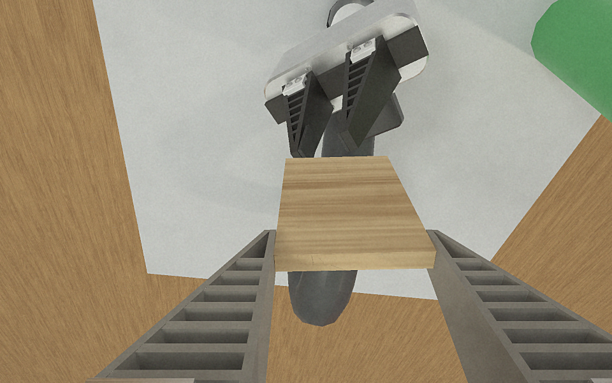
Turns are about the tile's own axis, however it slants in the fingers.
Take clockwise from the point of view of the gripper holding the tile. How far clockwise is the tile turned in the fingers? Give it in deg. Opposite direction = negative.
-1.6
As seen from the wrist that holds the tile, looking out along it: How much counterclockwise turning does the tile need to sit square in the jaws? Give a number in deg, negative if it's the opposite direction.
-1.6
